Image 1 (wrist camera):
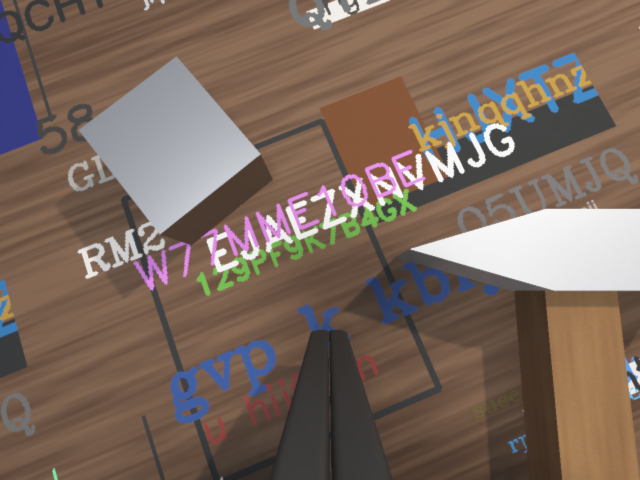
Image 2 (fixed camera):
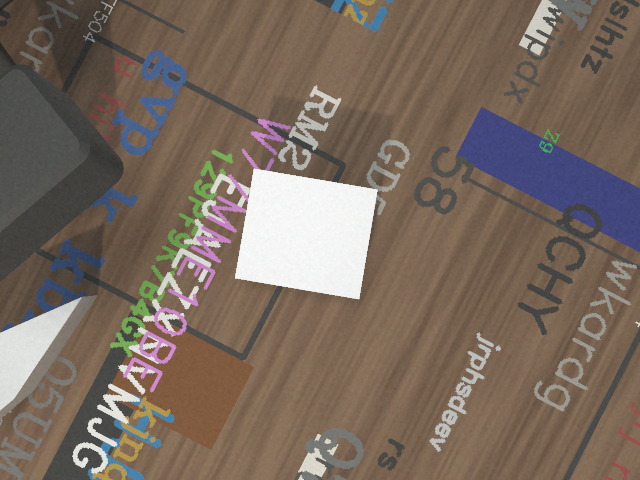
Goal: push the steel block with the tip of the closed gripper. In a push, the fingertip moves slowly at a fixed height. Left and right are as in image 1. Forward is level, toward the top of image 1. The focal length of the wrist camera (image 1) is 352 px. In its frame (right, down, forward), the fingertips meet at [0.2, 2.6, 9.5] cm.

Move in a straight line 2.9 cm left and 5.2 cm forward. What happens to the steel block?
It slides, and turns counterclockwise by about 15° (seen from above).

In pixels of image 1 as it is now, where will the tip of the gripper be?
[227, 155]

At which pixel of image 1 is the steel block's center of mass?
[184, 157]

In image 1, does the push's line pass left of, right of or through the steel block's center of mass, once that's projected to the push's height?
Right of it

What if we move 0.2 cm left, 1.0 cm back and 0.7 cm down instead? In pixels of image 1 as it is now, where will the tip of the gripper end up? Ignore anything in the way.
[321, 369]

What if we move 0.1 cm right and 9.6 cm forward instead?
[329, 18]

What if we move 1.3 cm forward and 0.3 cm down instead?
[328, 290]
